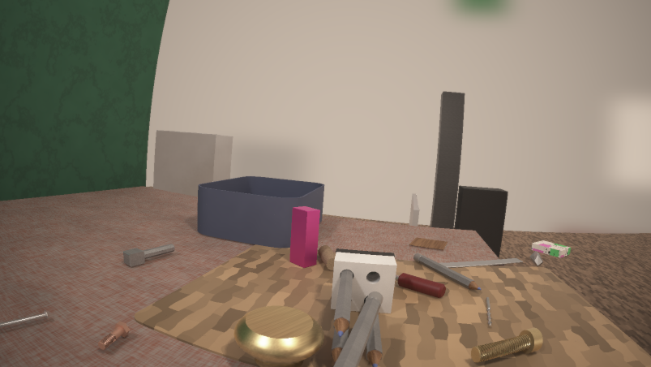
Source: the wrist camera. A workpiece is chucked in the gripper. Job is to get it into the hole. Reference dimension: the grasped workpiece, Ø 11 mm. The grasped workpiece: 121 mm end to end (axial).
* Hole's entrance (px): (373, 277)
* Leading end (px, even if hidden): (375, 297)
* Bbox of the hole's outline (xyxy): [366, 271, 380, 284]
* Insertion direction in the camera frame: [0.03, 0.00, 1.00]
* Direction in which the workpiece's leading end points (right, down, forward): [0.22, 0.03, 0.97]
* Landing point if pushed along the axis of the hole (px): (373, 276)
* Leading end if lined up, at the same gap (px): (375, 299)
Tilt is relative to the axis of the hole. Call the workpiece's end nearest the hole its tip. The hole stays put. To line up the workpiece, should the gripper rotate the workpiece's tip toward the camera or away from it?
Rotate the tip 3° toward the camera.
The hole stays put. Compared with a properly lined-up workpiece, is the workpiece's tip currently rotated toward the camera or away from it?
The tip is rotated 3° away from the camera.
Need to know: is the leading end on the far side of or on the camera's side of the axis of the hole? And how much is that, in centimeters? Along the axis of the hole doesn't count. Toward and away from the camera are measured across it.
Camera's side, 0.10 cm
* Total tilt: 12 degrees
